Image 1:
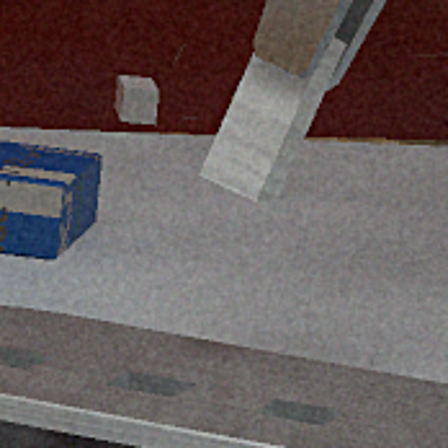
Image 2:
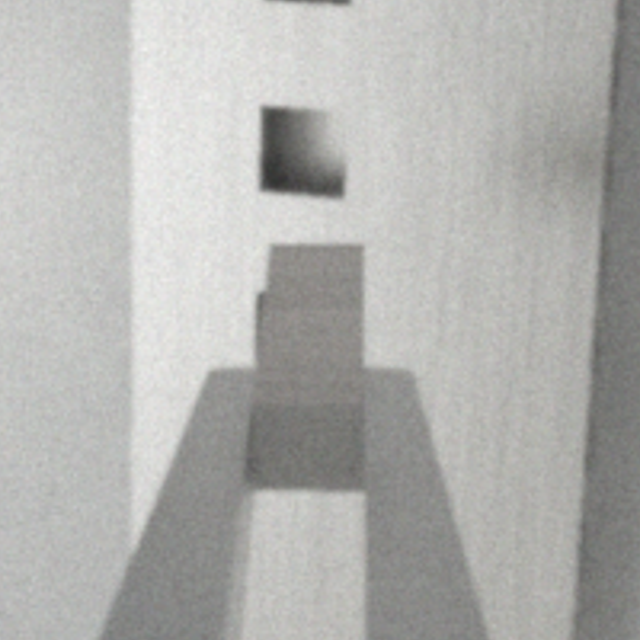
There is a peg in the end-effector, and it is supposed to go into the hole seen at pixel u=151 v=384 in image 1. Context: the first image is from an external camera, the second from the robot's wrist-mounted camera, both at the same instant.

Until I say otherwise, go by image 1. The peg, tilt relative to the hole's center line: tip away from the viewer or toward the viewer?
Toward

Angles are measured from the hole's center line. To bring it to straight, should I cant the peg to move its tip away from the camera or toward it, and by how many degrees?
Tip away from the camera, 7°

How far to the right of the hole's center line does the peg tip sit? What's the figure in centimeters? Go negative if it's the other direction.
0.9

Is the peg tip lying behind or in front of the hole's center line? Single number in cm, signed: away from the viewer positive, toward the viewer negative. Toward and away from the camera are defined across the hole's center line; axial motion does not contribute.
0.6

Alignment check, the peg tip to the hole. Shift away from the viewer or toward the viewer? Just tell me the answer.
Toward

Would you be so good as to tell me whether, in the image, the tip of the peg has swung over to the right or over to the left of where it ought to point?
It has swung 18° over to the left.

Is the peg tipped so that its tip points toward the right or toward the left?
Its tip points toward the left.
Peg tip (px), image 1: [236, 191]
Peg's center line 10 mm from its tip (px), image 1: [266, 125]
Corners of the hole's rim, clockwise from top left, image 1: [102, 384], [130, 371], [198, 384], [172, 397]
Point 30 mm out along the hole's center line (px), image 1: [173, 169]
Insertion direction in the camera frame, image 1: [-0.13, 0.97, 0.20]
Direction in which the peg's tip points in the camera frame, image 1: [-0.42, 0.91, 0.04]
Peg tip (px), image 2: [317, 283]
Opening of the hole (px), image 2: [302, 152]
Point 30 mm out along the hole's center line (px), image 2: [222, 218]
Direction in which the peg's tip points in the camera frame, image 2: [-0.01, -0.46, 0.89]
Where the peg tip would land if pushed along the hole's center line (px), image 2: [375, 214]
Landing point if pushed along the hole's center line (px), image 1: [215, 381]

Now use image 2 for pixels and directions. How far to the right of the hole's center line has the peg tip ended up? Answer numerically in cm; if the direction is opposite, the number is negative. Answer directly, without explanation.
0.8

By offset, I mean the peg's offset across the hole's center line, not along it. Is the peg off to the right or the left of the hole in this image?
The right

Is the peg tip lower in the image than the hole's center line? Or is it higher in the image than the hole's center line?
Lower

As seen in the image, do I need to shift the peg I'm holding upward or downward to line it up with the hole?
upward
